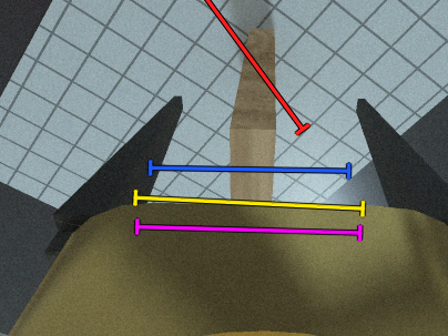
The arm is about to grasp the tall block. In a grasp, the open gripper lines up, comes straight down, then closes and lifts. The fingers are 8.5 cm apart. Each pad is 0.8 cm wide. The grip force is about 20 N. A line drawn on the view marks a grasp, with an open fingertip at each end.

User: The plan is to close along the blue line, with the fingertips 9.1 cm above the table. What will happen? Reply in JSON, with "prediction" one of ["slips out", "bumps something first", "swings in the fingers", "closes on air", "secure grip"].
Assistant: {"prediction": "secure grip"}
